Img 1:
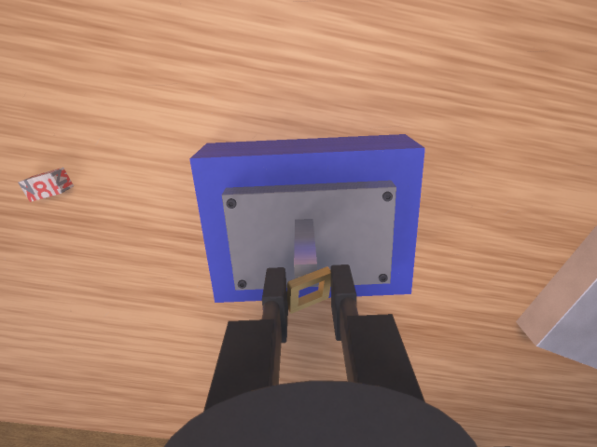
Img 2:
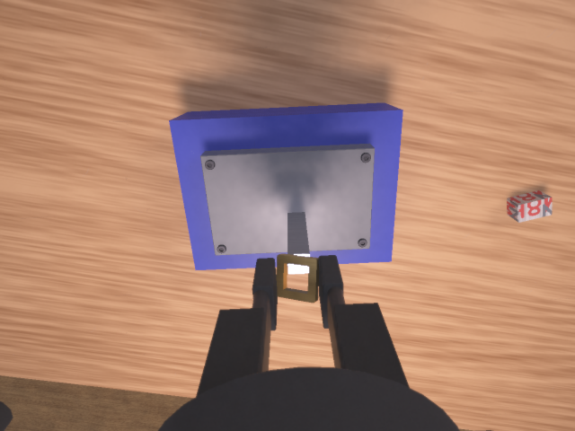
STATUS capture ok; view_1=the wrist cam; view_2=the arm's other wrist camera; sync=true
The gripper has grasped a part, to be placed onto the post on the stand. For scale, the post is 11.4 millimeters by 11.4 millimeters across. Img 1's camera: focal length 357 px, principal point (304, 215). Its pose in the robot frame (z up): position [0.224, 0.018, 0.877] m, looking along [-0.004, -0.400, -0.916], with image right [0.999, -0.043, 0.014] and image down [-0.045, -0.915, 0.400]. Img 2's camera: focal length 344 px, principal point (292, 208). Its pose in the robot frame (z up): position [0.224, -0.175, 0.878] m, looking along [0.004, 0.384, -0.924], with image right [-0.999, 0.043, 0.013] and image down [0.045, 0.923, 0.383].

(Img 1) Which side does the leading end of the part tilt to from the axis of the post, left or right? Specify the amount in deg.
Left, 25°
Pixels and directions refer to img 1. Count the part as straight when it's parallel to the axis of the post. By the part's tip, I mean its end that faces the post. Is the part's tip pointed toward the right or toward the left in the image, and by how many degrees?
Toward the left, 25°
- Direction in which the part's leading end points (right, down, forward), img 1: [-0.45, -0.63, 0.64]
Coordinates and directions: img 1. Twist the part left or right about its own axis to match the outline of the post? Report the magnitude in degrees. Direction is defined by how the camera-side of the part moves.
0°
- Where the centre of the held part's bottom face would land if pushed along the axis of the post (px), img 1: (306, 273)
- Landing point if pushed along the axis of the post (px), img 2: (298, 264)
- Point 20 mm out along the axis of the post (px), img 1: (306, 298)
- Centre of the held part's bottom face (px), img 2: (299, 276)
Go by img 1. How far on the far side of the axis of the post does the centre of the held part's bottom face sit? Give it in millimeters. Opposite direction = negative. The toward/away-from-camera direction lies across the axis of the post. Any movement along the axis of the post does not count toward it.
-0.1
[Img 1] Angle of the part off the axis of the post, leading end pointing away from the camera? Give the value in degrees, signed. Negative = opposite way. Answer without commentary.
-22
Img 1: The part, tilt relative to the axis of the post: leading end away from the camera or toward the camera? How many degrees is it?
Toward, 22°
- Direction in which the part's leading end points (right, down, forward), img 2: [0.43, -0.03, 0.90]
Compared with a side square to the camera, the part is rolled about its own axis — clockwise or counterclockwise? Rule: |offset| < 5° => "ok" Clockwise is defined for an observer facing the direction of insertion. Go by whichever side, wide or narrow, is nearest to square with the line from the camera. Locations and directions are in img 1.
Clockwise
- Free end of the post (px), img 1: (305, 274)
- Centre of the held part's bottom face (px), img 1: (307, 286)
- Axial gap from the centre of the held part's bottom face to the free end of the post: 11.2 mm
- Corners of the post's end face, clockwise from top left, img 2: (287, 254), (309, 253), (310, 272), (288, 273)
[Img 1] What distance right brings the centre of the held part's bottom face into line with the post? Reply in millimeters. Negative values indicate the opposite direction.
-0.3
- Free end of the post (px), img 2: (299, 264)
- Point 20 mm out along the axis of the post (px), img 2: (300, 287)
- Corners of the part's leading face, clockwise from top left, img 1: (287, 281), (328, 265), (324, 291), (286, 307)
